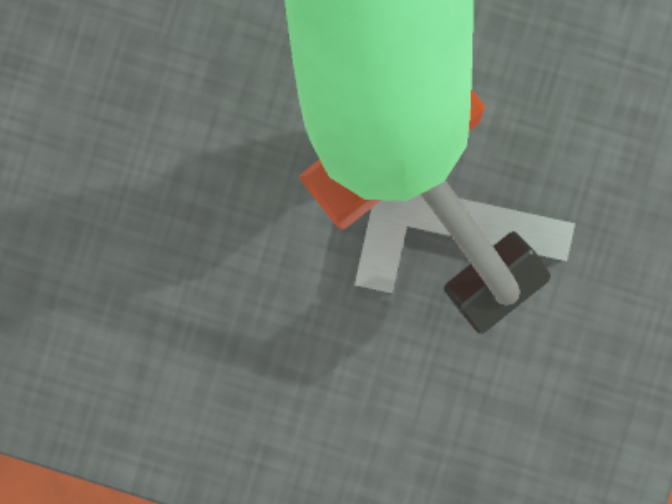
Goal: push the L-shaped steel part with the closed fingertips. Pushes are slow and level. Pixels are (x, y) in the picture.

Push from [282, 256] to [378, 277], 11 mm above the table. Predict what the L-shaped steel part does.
It slides, and turns counterclockwise by about 10° (seen from above).
